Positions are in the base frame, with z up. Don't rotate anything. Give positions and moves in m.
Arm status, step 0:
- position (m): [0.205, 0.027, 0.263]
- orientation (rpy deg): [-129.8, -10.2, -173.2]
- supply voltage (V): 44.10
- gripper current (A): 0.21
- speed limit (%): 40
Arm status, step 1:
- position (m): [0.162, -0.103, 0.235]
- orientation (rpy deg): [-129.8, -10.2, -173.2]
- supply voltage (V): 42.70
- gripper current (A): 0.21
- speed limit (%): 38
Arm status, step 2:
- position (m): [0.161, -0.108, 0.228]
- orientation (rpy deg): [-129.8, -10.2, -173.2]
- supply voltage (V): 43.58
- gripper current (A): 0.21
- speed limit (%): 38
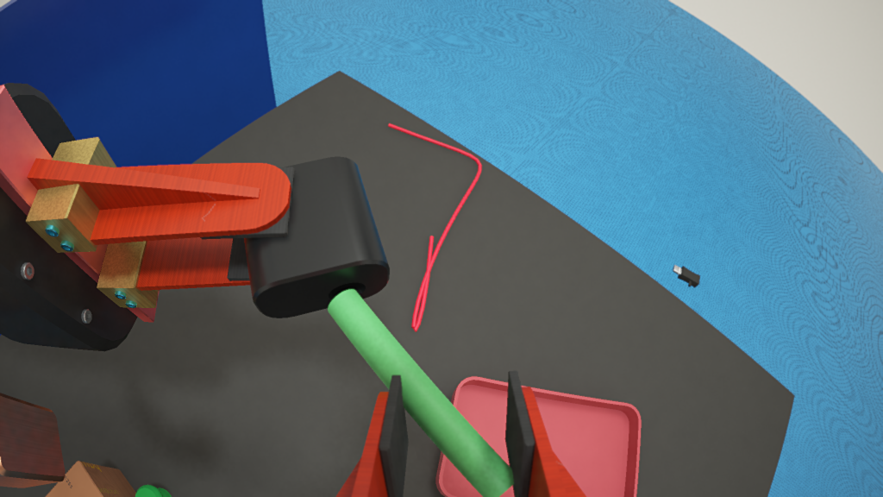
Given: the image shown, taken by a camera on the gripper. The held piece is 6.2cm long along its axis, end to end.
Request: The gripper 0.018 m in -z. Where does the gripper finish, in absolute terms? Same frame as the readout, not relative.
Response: [0.161, -0.108, 0.210]
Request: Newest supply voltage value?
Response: 43.58 V
